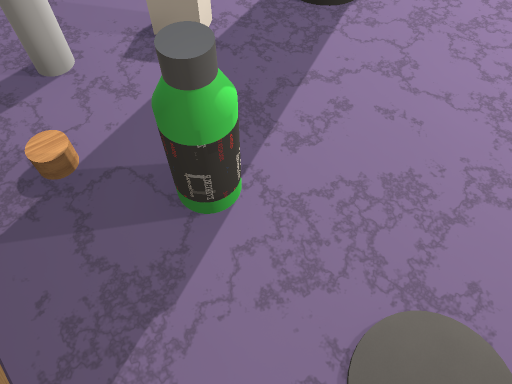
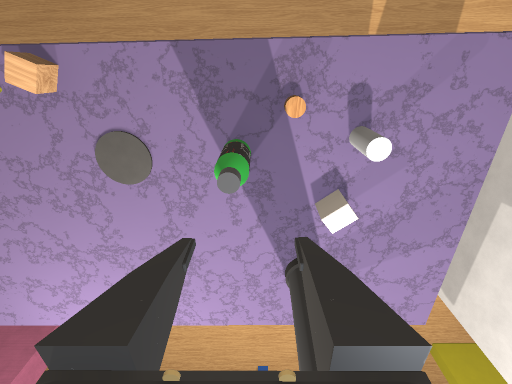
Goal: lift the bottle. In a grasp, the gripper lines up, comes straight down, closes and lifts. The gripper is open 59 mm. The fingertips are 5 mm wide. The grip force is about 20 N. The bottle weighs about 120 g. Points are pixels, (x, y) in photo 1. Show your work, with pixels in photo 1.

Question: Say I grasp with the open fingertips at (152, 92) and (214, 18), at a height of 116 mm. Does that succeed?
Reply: Way in: clear.
The fingers overlap it by 6 mm from their tips.
Width at the pads: 27 mm
Once gripped, the pads press on it head-on.
Weight: about 120 g
Center of mass: (201, 137), 2 mm horizontally from the middle of where it's gripped
The pads can hold that.
Answer: Yes
